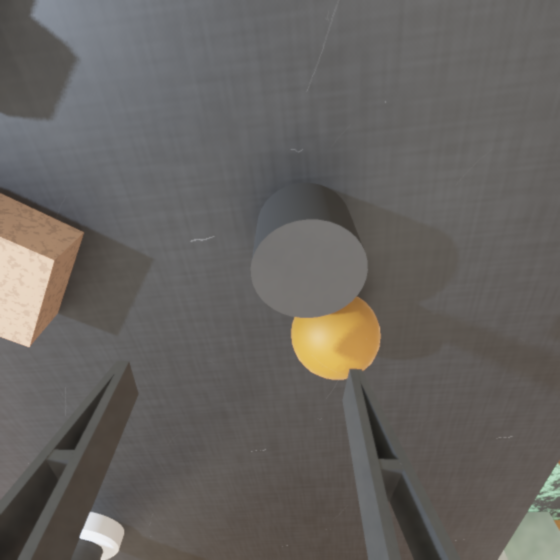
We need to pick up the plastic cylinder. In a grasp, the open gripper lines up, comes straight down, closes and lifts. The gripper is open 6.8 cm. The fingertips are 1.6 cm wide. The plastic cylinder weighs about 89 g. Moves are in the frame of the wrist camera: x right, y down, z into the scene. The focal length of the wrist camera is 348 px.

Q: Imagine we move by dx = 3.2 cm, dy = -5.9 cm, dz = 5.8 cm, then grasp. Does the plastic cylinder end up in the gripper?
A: Yes.

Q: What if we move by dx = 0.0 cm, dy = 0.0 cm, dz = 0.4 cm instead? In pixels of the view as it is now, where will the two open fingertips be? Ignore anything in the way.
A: (139, 374) and (343, 381)

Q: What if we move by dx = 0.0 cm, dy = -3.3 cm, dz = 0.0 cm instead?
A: (134, 275) and (345, 283)

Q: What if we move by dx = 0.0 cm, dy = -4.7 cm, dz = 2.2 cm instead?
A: (157, 239) and (335, 246)

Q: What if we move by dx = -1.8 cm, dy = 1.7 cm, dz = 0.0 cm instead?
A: (77, 431) and (289, 437)

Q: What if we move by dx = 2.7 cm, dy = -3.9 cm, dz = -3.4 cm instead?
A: (189, 245) and (493, 256)

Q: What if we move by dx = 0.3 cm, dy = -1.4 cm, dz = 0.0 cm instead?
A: (142, 335) and (354, 342)

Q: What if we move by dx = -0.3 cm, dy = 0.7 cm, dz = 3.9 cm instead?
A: (164, 368) and (321, 373)

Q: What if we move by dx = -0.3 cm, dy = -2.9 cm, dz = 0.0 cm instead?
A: (124, 286) and (336, 294)
